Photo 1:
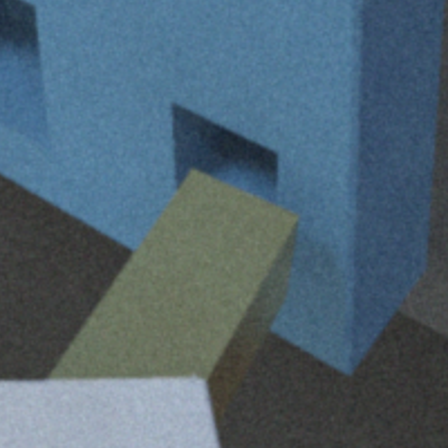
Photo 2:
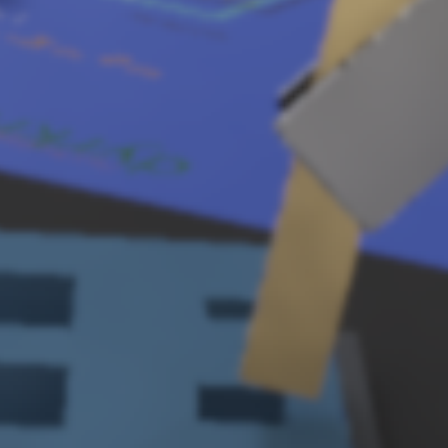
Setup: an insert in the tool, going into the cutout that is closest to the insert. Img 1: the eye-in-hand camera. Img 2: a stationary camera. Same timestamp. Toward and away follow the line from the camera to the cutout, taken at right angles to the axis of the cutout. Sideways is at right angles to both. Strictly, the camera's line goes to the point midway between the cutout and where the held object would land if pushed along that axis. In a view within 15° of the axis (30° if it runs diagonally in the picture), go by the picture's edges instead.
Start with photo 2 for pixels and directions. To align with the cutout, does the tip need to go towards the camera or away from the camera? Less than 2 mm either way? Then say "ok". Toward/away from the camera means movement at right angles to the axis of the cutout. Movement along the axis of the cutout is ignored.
ok
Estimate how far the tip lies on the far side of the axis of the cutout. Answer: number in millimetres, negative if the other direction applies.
-1
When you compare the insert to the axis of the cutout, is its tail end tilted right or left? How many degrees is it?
Right, 9 deg
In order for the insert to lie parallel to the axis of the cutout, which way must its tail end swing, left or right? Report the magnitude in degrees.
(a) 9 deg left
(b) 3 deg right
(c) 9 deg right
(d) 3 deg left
a
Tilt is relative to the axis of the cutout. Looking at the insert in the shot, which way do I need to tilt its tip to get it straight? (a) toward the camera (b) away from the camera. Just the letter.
b
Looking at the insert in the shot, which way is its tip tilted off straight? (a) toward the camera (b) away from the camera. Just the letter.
a
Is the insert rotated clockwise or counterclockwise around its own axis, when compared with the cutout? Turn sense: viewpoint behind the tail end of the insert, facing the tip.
Clockwise
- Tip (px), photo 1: x=239, y=233
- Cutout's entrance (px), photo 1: x=224, y=172
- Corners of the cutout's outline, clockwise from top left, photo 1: x=171, y=101, x=277, y=152, x=278, y=245, x=175, y=190
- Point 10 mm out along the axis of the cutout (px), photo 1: x=161, y=240
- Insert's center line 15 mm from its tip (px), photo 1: x=166, y=353
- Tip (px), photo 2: x=279, y=377
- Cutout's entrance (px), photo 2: x=242, y=404
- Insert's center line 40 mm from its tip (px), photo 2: x=358, y=70
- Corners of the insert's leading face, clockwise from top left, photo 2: x=242, y=355, x=319, y=374, x=318, y=400, x=239, y=380
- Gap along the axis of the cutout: 4 mm
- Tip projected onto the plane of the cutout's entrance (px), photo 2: x=277, y=410
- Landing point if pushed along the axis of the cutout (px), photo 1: x=265, y=203
